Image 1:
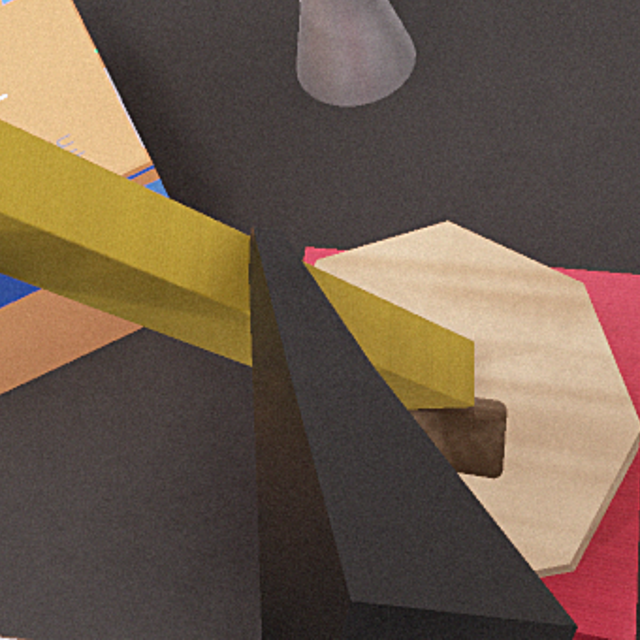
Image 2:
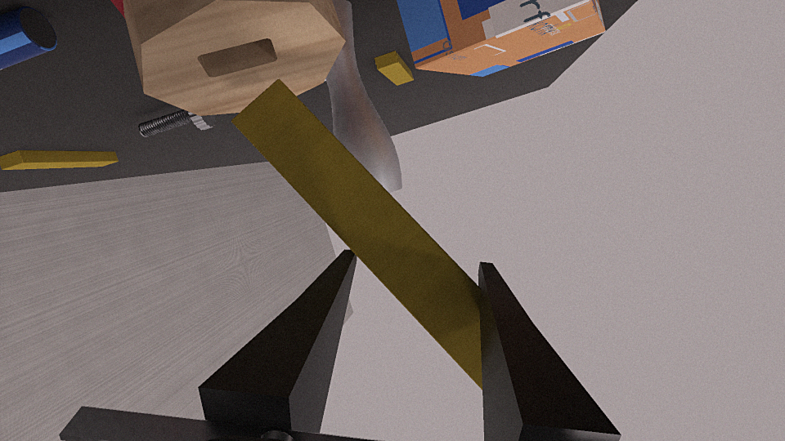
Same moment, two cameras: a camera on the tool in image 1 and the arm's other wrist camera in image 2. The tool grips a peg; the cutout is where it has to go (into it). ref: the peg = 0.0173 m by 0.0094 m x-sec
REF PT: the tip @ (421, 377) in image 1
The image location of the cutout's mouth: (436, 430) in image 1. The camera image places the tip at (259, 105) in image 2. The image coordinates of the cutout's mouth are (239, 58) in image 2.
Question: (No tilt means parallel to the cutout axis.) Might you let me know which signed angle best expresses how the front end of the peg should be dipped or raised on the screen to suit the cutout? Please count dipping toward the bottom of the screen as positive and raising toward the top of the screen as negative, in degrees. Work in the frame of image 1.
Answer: -6°

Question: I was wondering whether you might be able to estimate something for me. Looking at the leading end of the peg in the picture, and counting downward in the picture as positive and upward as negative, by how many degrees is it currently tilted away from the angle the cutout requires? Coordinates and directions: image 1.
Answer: +6°

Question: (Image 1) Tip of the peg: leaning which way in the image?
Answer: Right

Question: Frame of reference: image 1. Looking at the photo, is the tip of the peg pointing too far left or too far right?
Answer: It's pointing too far right.

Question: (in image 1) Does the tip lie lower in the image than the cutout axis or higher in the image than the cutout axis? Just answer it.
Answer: Higher

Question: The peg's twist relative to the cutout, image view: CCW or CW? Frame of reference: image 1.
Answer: CCW

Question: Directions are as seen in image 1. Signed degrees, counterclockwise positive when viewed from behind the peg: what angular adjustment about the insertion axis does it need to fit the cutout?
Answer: -6
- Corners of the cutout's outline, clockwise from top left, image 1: (375, 383), (507, 401), (502, 480), (367, 457)
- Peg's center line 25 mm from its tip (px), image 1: (314, 332)
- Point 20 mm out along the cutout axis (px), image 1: (417, 408)
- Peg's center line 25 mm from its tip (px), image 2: (320, 169)
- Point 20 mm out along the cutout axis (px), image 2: (258, 125)
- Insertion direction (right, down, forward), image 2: [-0.31, -0.94, 0.17]
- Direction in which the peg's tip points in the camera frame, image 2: [-0.69, -0.72, 0.09]
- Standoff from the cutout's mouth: 11.6 mm
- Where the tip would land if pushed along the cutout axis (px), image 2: (248, 68)
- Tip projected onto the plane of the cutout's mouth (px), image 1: (431, 391)

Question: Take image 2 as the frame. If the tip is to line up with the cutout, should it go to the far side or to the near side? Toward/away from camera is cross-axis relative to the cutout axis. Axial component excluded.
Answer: Near side

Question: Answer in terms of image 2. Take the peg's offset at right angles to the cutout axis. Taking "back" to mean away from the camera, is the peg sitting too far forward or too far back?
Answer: too far back
